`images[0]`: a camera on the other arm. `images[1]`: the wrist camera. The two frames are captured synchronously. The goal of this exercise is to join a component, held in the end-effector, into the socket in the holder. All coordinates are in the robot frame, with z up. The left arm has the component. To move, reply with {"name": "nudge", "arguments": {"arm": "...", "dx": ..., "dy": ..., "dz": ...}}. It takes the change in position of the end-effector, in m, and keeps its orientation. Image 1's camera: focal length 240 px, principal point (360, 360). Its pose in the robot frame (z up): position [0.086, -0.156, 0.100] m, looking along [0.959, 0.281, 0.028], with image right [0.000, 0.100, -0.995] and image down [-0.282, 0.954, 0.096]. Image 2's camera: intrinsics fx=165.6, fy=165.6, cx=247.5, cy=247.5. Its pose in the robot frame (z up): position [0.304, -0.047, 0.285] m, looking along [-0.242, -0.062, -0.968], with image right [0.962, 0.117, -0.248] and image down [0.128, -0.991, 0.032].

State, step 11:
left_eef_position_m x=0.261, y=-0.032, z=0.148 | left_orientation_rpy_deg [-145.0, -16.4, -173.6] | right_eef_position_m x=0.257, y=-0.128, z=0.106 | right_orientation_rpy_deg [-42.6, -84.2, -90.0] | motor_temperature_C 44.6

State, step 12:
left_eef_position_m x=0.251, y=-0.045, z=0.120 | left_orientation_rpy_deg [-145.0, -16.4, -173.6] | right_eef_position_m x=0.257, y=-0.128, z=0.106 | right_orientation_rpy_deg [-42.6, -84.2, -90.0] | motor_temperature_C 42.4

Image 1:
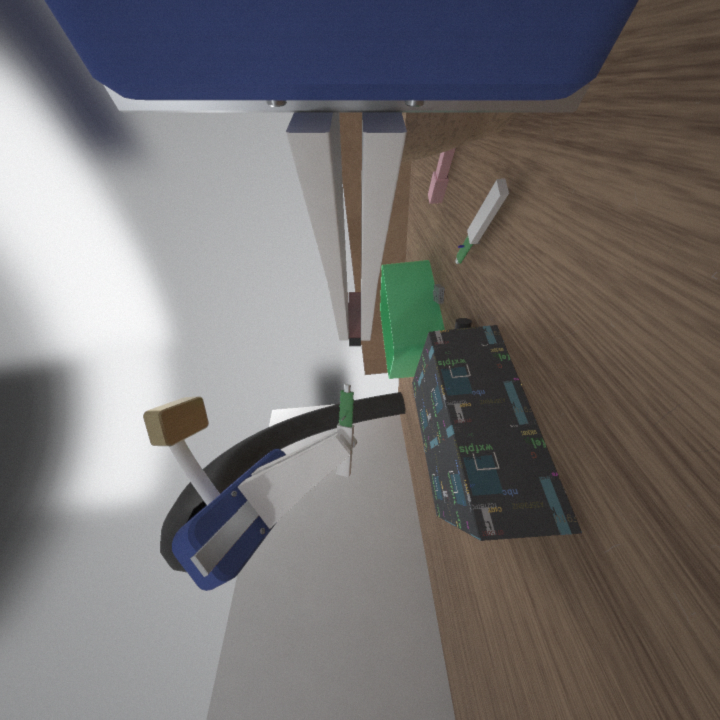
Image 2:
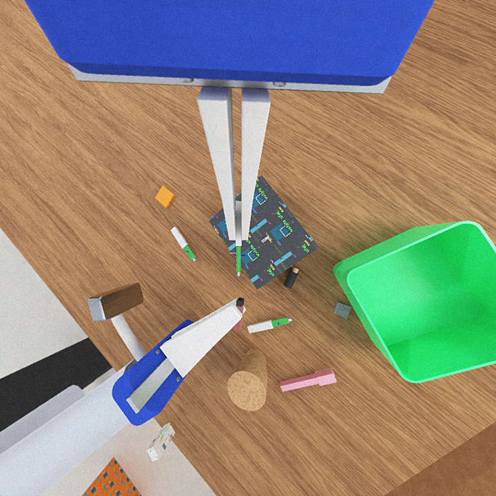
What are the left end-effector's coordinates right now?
x=0.251, y=-0.045, z=0.120
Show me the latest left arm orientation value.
[-145.0, -16.4, -173.6]
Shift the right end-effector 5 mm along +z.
{"name": "nudge", "arguments": {"arm": "right", "dx": 0.000, "dy": 0.000, "dz": 0.005}}
